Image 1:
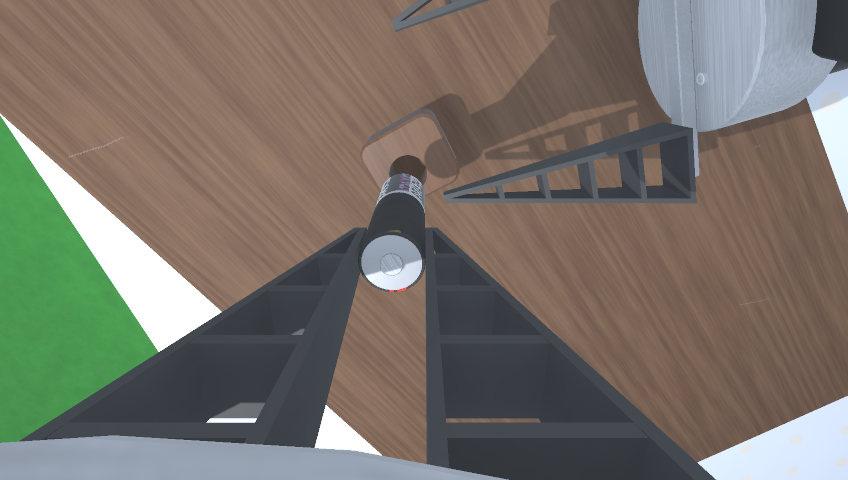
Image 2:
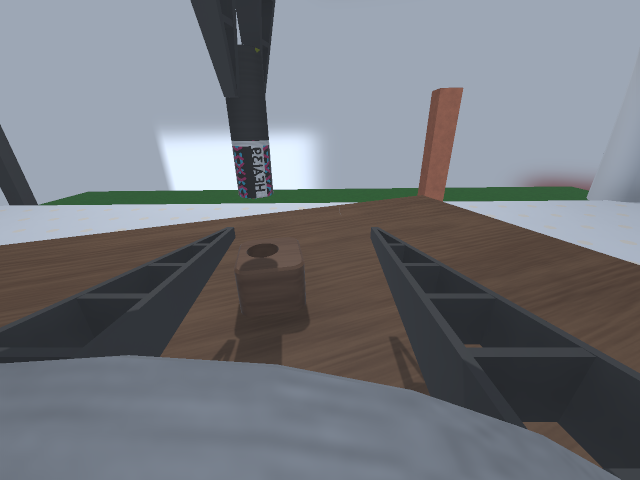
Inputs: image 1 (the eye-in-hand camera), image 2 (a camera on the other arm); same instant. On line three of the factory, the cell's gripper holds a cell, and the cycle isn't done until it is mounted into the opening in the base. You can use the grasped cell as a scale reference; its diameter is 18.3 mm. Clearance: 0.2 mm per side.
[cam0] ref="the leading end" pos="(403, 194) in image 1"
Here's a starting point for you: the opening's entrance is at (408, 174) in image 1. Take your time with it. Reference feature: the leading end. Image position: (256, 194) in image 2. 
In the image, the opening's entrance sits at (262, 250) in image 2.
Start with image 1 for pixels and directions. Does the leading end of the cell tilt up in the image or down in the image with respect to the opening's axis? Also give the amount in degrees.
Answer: 0°
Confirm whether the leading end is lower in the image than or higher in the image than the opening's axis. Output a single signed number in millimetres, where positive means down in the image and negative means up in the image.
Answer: 1
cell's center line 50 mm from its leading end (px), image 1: (395, 241)
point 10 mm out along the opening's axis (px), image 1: (407, 179)
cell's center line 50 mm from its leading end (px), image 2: (244, 89)
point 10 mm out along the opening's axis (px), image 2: (261, 234)
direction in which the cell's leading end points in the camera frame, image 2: [0.01, 0.92, 0.39]
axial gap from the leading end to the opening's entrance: 33 mm
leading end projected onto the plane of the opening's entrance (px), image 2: (262, 249)
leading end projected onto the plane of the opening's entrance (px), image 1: (406, 175)
